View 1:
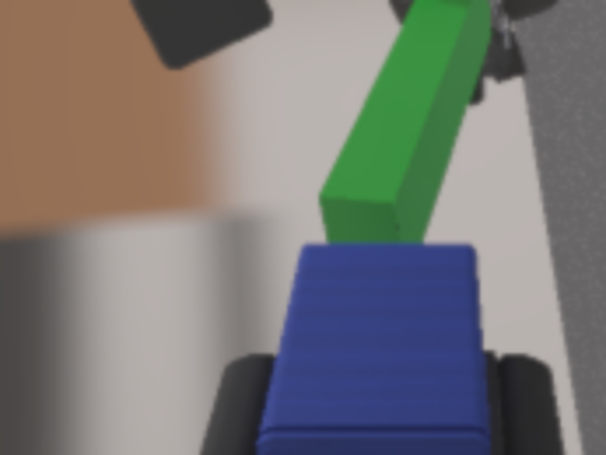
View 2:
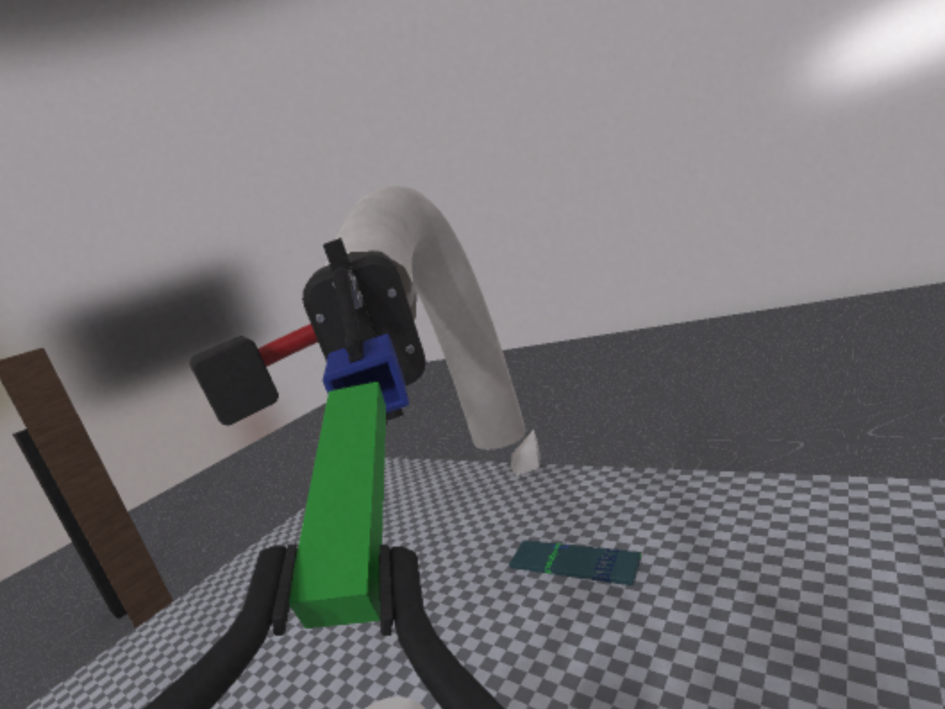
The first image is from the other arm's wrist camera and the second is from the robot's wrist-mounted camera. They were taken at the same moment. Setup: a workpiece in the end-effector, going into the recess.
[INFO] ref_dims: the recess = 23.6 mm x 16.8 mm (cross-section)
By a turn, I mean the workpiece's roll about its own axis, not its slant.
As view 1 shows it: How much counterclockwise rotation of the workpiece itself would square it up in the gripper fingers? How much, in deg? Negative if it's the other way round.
16.5
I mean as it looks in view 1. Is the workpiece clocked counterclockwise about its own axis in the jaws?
no
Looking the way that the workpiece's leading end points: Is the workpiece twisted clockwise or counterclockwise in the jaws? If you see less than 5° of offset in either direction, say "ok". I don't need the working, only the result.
counterclockwise
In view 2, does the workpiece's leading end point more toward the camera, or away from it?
away
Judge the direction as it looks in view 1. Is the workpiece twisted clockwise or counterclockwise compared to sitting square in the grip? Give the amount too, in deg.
16.5° clockwise
